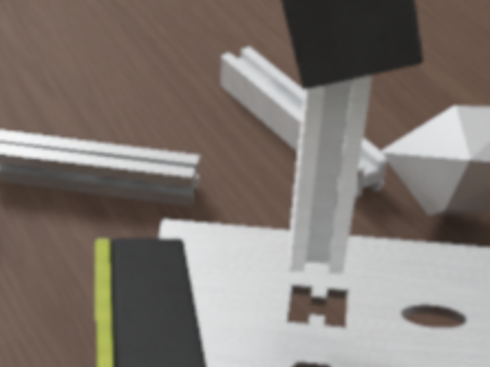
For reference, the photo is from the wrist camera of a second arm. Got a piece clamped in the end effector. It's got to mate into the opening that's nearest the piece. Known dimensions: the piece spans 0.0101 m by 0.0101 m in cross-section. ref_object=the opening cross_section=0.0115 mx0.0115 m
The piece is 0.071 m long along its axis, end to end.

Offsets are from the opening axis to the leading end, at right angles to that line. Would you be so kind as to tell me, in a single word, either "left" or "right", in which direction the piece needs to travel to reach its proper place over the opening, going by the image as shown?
right
